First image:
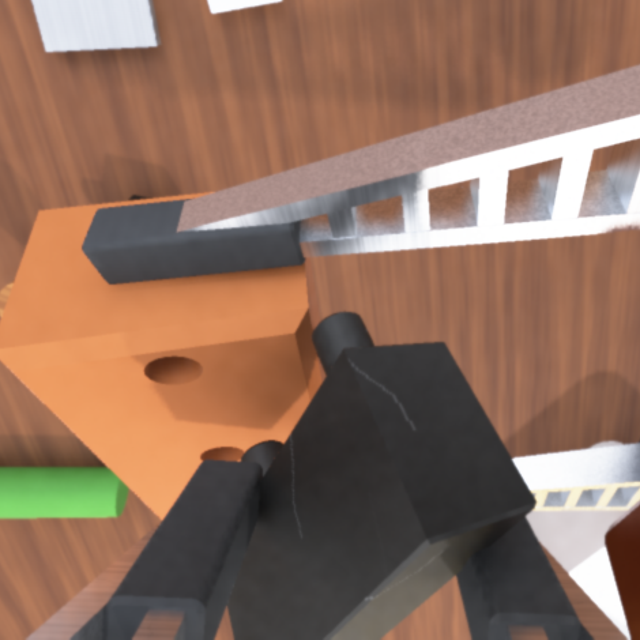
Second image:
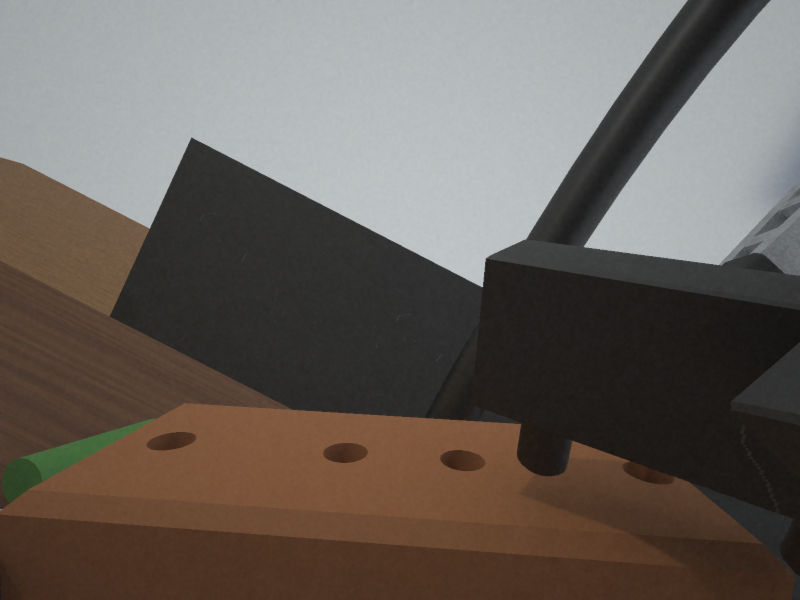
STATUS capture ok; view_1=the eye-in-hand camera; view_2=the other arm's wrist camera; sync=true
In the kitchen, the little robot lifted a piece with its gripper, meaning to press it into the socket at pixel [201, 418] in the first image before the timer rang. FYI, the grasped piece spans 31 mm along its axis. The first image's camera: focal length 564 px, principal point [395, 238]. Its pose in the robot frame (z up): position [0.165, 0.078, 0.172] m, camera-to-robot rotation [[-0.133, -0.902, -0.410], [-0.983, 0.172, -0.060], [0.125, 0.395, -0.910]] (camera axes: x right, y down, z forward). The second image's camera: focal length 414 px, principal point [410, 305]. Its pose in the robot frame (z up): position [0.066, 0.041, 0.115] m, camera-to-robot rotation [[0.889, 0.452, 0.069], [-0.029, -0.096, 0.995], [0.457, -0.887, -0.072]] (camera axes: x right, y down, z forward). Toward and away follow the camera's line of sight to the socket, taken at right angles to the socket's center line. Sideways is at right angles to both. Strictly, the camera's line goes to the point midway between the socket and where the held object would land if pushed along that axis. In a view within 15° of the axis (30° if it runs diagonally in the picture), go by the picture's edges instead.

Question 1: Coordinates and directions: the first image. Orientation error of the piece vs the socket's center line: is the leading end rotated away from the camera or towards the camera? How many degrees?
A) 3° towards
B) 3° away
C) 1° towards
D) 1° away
B

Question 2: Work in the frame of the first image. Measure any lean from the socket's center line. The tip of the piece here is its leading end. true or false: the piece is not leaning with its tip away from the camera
false

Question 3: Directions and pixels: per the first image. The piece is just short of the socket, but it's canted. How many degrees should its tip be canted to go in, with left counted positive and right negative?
-14°

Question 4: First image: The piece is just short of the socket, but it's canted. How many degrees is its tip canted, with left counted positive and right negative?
+14°

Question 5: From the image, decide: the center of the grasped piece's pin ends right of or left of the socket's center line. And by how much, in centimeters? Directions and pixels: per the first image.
1.42 cm right

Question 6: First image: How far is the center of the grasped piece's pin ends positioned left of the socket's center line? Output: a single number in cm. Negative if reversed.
-1.42

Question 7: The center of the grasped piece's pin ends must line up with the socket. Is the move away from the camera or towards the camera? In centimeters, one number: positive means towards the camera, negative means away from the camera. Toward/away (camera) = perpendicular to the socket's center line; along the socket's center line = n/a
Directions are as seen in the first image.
-1.17

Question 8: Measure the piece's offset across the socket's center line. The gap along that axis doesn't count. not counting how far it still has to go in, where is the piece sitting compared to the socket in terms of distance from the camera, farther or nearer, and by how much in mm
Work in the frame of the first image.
nearer, 11.7 mm

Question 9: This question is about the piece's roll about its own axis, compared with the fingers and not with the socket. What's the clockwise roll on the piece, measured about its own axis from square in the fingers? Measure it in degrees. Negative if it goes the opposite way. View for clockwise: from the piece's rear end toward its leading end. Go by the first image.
23

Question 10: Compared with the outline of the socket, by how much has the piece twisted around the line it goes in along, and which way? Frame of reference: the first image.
Clockwise, 29°.
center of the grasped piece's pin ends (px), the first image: [295, 394]
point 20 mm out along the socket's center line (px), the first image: [193, 554]
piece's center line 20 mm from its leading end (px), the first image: [341, 525]
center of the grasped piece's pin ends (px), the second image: [660, 508]
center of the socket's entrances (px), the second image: [554, 466]
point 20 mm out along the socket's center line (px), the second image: [563, 351]
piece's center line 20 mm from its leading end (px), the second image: [702, 374]
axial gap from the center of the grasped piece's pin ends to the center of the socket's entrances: 0.28 cm
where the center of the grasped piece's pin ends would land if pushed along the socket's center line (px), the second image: [658, 528]
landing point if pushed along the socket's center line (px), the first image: [294, 377]

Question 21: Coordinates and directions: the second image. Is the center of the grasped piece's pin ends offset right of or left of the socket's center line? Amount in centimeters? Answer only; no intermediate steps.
1.47 cm right

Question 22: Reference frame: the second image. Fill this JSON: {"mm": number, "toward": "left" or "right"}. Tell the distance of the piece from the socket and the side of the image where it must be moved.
{"mm": 14.7, "toward": "left"}
